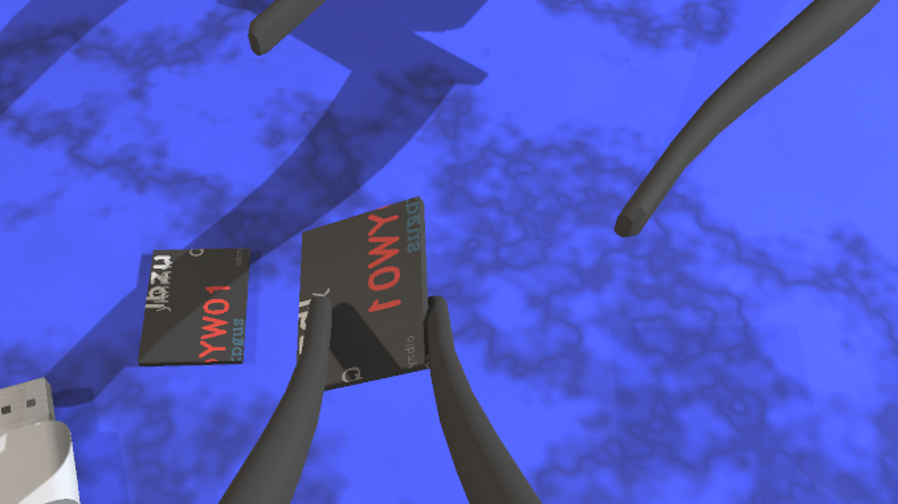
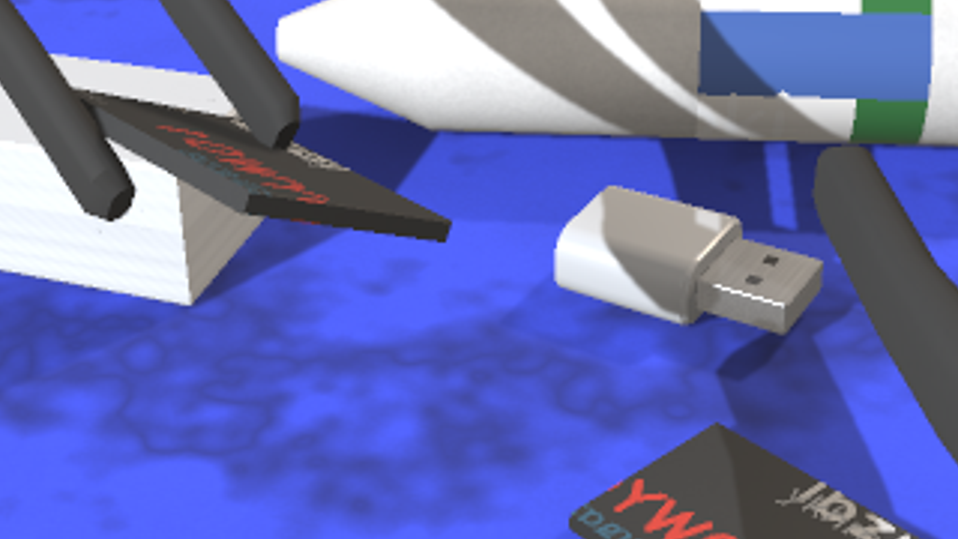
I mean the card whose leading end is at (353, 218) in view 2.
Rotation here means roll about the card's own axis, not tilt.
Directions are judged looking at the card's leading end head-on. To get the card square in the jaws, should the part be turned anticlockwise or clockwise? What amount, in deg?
Anticlockwise, 28°
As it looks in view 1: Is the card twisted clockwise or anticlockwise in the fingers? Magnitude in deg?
Anticlockwise, 28°
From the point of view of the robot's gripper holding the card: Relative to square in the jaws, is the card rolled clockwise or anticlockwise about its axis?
Anticlockwise
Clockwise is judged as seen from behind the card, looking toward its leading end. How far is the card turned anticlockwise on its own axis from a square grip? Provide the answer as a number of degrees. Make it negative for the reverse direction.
28
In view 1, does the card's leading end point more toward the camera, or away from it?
Away
